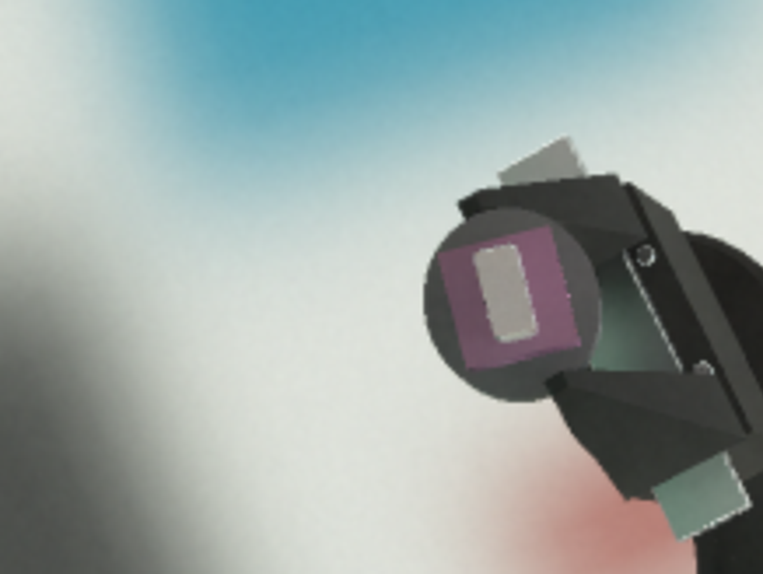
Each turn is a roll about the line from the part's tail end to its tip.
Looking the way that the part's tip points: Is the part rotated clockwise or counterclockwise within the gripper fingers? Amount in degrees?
12° counterclockwise
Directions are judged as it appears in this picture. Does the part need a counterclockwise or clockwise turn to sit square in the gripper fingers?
Counterclockwise
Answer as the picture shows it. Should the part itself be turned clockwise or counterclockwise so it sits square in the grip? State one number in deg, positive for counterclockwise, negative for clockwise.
+12
